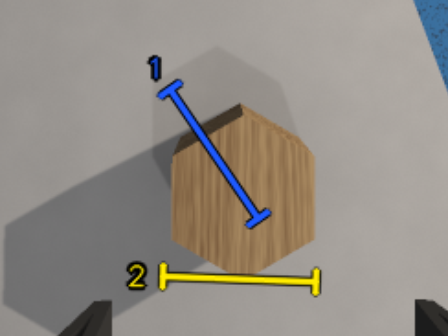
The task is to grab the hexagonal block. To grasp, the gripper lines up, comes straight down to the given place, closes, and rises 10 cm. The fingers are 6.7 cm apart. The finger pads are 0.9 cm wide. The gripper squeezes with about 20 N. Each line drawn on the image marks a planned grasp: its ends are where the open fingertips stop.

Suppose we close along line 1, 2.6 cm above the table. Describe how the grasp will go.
A finger hits the hexagonal block on the way in.
